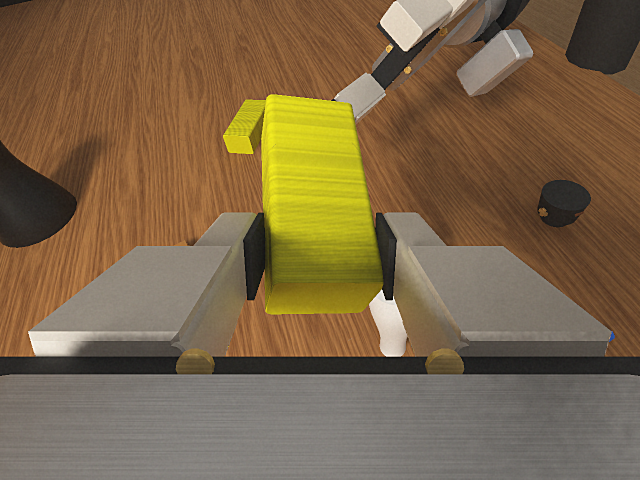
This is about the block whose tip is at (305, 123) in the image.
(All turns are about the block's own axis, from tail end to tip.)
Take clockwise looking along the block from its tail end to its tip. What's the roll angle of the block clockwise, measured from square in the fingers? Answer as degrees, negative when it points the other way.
12
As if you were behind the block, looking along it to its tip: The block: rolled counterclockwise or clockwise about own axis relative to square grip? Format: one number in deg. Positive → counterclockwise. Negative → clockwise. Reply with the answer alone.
-12
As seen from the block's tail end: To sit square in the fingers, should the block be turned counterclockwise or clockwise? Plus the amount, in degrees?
counterclockwise, 12°
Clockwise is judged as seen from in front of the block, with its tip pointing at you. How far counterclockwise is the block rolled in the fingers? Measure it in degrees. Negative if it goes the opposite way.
12
